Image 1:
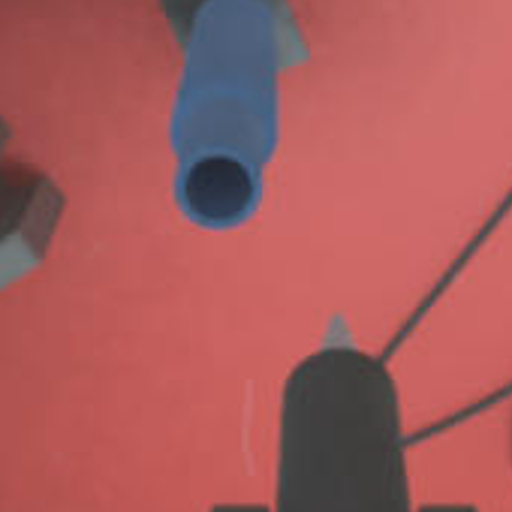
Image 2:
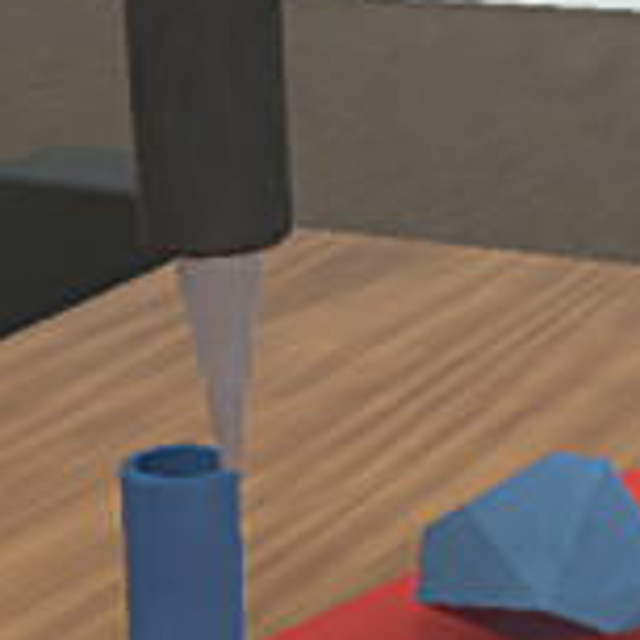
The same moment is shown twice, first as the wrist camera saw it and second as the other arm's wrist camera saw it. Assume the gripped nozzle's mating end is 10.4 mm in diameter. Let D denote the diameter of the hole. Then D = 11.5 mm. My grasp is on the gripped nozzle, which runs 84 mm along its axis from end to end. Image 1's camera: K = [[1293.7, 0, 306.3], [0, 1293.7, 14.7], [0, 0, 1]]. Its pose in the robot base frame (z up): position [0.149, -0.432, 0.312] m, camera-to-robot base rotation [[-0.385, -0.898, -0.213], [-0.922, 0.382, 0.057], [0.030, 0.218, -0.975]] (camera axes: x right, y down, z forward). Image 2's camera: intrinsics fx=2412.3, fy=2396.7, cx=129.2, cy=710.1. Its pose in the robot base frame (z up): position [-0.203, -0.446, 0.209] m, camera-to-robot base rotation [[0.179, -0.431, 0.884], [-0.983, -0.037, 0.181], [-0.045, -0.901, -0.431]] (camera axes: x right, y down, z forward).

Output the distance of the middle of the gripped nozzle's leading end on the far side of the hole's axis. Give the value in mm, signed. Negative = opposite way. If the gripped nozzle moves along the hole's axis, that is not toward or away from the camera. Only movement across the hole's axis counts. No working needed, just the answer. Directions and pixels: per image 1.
+20
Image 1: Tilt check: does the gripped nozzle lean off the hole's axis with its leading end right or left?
right
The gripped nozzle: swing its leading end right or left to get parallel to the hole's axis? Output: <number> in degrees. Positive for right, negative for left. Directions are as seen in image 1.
-2
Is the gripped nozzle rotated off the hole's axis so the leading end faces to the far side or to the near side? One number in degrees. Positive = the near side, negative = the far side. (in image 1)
-1
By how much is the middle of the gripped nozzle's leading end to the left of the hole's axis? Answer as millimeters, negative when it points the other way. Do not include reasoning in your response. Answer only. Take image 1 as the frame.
-19
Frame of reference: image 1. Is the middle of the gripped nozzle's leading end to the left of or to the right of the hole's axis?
right
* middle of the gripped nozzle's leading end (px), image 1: (337, 318)
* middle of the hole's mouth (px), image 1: (218, 188)
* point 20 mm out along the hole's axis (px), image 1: (213, 233)
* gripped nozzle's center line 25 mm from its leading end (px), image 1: (339, 393)
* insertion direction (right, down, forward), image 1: [-0.03, -0.22, 0.98]
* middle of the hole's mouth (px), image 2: (179, 462)
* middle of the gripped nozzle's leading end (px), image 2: (231, 468)
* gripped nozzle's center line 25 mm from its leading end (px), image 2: (218, 255)
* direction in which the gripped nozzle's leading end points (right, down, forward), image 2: [0.08, 0.91, 0.40]
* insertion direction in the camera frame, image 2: [0.05, 0.90, 0.43]
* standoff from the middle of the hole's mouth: 9 mm
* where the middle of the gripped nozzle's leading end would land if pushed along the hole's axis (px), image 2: (233, 538)
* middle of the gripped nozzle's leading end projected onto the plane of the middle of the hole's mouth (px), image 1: (334, 296)
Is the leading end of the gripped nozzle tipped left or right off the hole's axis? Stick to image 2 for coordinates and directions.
right
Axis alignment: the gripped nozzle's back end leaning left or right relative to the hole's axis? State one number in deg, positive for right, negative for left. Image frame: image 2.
-2
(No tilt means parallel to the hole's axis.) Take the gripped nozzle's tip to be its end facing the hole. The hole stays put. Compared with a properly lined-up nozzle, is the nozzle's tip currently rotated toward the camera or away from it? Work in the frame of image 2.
The tip is rotated 2° toward the camera.
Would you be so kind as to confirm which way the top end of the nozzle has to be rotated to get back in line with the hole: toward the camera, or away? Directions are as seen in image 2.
Toward
